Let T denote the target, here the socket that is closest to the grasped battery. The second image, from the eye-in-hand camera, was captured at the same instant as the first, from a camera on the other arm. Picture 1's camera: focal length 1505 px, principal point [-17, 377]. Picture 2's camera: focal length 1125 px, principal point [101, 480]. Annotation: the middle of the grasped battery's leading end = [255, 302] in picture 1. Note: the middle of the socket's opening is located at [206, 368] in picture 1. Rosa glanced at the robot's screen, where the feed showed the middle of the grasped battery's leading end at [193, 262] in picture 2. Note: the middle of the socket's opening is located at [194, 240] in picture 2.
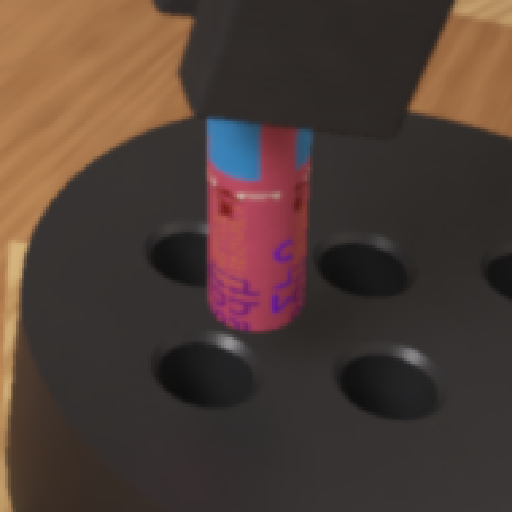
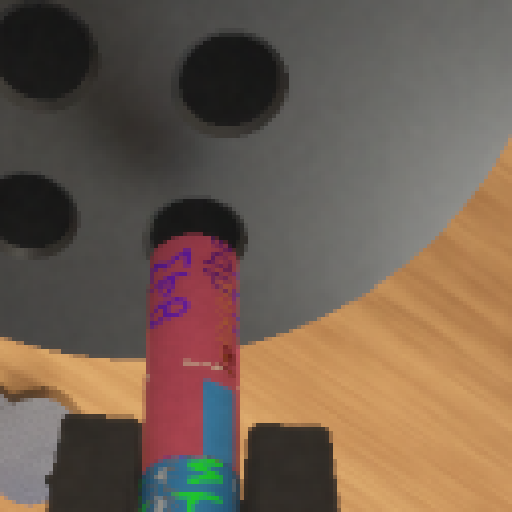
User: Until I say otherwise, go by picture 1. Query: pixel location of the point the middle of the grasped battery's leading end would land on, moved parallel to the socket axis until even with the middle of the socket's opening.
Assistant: [241, 367]

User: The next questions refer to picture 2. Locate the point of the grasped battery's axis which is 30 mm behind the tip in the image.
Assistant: [190, 472]

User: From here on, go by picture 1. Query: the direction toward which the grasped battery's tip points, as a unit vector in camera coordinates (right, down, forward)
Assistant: [0.11, 0.70, 0.70]

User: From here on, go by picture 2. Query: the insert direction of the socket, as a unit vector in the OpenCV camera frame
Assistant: [0.07, -0.75, 0.66]

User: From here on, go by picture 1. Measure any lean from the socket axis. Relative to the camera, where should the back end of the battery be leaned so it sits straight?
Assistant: Away from the camera

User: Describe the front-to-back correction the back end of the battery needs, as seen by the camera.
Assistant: Leaning away from the camera

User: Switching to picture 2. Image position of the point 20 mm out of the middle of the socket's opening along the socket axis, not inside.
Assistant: [192, 343]

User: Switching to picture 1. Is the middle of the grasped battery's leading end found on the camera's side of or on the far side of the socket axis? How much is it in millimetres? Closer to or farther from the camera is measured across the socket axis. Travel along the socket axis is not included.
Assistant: Far side, 1.5 mm

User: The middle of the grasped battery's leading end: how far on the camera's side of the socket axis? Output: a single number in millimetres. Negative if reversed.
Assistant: -1.5

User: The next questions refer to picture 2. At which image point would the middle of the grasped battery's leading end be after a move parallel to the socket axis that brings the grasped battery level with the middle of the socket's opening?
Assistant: [195, 213]

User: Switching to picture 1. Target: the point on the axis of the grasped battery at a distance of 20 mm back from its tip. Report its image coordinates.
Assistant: [258, 161]

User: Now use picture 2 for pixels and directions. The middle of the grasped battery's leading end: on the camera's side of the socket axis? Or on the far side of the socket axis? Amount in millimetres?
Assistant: Camera's side, 4.2 mm

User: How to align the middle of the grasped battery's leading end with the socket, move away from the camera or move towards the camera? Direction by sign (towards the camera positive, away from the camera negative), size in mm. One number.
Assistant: -4.2
